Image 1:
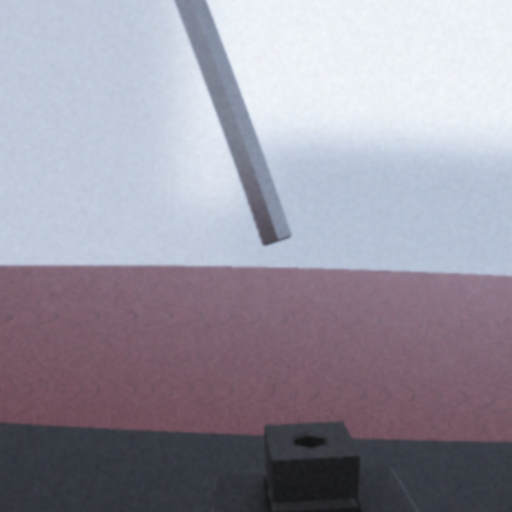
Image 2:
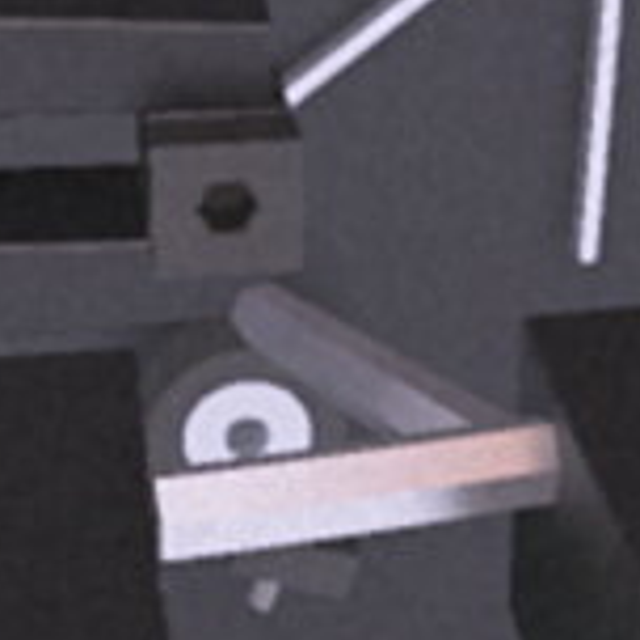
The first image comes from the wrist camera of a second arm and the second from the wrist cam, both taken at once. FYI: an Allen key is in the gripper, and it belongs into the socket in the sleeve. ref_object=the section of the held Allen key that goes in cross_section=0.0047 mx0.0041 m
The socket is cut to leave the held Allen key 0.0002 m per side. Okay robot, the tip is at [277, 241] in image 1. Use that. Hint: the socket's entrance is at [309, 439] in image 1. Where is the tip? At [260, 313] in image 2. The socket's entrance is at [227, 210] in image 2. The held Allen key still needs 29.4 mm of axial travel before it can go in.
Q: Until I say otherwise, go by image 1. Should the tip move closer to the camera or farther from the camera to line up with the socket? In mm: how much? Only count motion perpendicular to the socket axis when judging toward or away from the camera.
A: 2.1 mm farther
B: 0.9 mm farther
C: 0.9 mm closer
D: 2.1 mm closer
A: B
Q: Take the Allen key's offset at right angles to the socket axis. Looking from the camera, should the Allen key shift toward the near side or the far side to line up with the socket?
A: Far side
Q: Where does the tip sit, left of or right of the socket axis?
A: left
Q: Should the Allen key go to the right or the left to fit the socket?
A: It should go to the right.
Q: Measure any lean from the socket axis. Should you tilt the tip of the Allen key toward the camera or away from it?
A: away
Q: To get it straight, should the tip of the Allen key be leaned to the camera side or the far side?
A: Lean it 6° to the far side.
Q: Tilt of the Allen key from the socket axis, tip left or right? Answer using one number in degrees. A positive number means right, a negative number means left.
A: 17
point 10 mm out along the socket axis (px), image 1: [310, 375]
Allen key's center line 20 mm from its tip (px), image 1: [228, 104]
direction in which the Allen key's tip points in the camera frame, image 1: [0.33, 0.93, 0.13]
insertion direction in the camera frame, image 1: [0.05, 0.96, 0.29]
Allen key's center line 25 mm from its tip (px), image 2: [354, 371]
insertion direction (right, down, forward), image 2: [-0.03, -0.30, 0.95]
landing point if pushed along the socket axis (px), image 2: [223, 164]
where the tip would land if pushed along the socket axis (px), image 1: [280, 442]
